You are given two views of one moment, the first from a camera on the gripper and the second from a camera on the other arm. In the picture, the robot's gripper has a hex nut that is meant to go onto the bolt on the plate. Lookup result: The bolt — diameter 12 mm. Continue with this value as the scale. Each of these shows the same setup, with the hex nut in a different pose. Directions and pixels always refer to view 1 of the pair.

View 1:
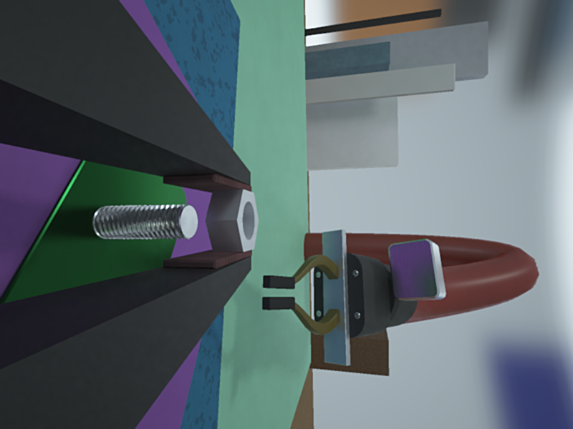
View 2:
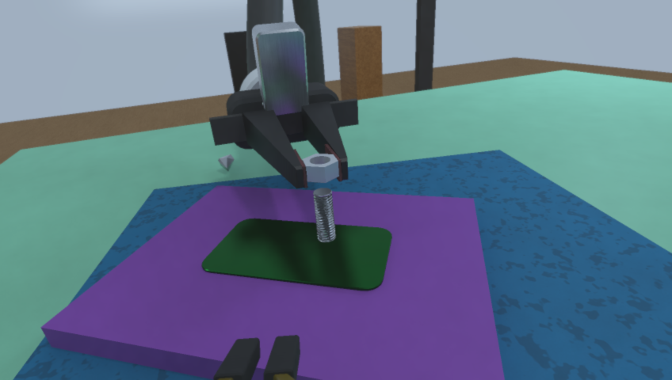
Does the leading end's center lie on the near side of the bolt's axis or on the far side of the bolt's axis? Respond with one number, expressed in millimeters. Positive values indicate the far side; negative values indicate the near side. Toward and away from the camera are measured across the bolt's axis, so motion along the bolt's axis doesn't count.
0.2

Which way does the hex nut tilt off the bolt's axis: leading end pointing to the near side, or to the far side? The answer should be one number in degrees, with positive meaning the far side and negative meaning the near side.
-2
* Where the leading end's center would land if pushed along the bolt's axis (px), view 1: [189, 221]

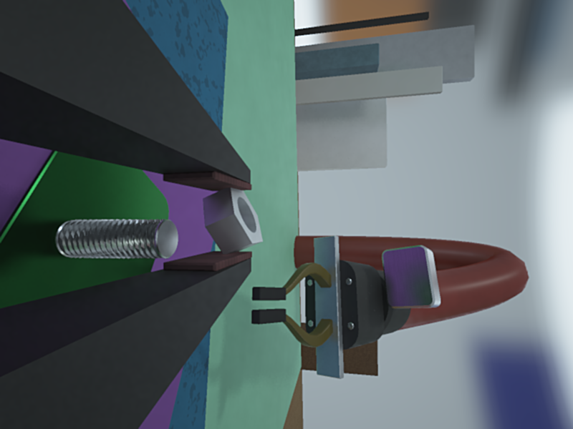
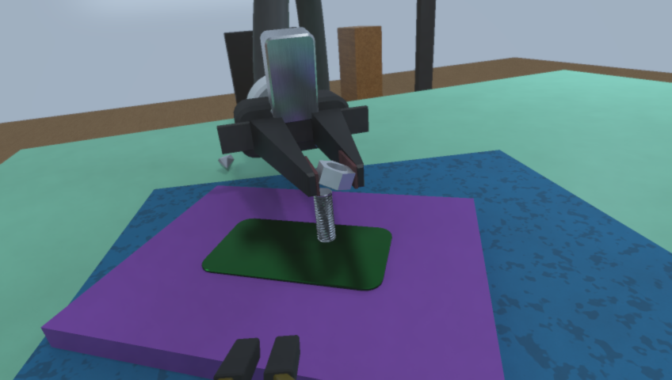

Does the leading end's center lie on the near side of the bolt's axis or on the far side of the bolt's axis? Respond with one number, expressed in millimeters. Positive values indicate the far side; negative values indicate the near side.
13.1

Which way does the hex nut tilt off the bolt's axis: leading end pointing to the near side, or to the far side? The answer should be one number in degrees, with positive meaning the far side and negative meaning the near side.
1
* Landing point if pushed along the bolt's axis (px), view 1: [190, 226]
